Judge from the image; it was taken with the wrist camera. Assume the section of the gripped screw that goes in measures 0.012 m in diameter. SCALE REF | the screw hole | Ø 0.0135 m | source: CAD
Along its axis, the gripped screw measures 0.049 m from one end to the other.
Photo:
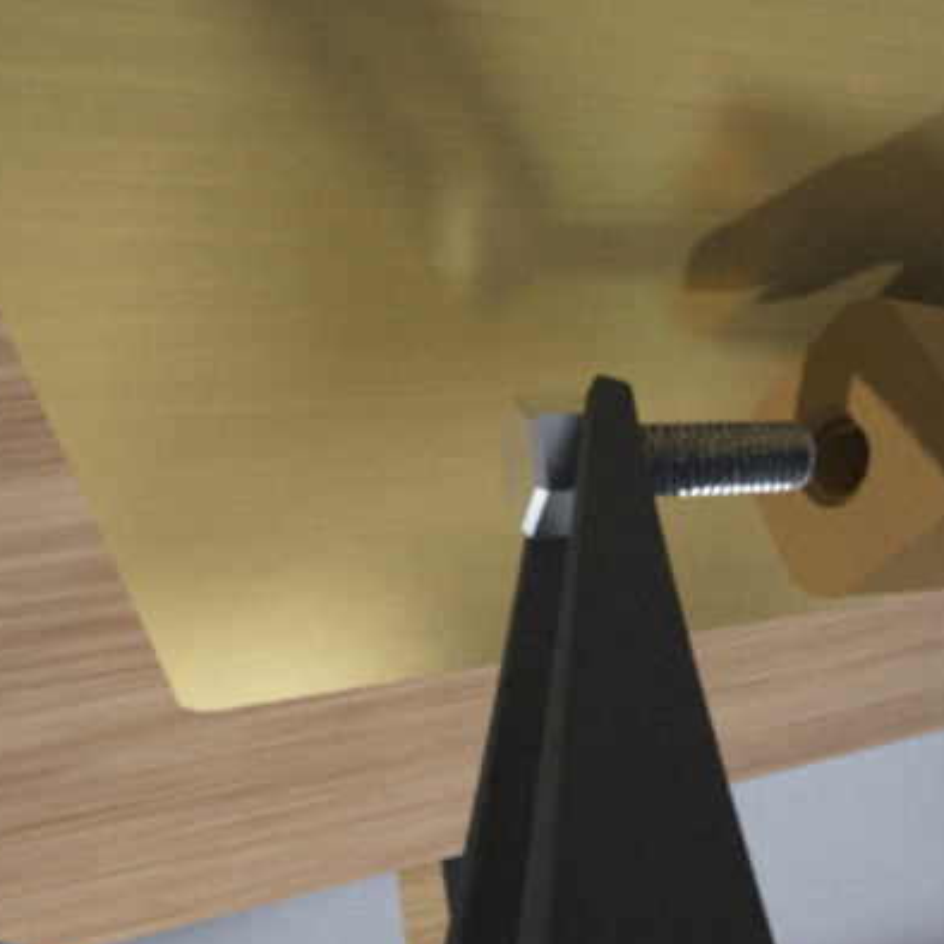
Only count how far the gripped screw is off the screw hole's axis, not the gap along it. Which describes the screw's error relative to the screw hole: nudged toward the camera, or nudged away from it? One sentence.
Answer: It's nudged away from the camera.
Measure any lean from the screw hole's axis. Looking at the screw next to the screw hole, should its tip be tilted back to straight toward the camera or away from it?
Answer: Its tip should be tilted back away from the camera.
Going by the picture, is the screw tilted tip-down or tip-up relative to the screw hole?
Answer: tip-up
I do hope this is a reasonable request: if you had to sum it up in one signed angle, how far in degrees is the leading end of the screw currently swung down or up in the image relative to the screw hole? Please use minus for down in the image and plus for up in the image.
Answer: +3°
